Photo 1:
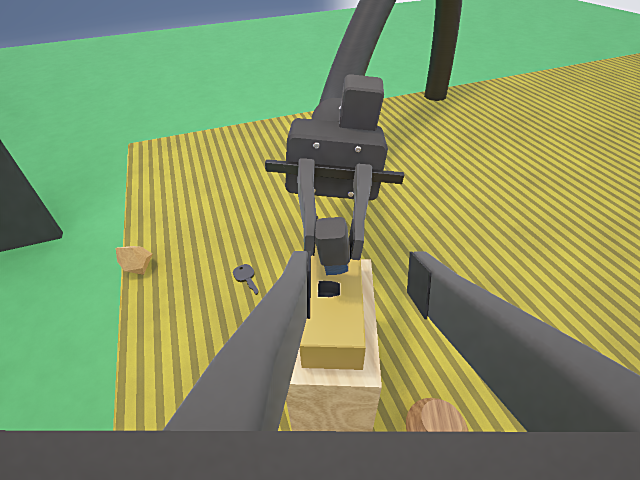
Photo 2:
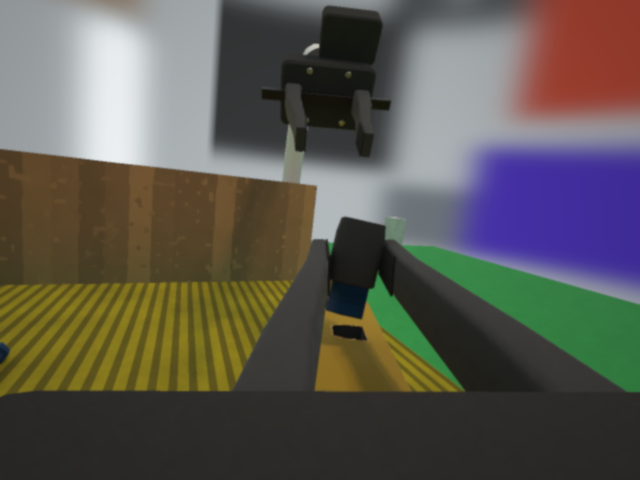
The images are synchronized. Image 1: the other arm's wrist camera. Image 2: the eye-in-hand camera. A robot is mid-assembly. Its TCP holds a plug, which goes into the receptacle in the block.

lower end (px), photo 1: (337, 266)
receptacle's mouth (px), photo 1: (329, 288)
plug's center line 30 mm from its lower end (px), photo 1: (332, 237)
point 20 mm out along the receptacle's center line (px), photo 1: (328, 269)
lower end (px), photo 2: (342, 311)
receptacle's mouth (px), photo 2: (348, 331)
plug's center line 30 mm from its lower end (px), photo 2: (357, 242)
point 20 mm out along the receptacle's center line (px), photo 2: (354, 290)
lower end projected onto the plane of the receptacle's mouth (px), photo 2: (338, 340)
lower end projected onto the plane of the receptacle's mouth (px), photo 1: (337, 279)
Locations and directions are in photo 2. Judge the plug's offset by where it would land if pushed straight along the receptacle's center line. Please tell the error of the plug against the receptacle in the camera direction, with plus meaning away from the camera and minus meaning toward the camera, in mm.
-9.8 mm
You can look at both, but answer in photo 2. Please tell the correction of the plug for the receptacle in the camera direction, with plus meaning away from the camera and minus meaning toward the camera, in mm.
+9.8 mm
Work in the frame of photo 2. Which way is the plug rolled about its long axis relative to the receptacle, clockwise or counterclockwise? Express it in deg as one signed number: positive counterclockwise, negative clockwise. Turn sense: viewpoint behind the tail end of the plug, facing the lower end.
0.0
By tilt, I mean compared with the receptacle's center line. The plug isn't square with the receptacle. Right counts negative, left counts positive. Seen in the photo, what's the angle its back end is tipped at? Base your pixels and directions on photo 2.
-5.6°
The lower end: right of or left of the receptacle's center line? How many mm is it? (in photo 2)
left, 4.0 mm
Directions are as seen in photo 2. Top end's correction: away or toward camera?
toward
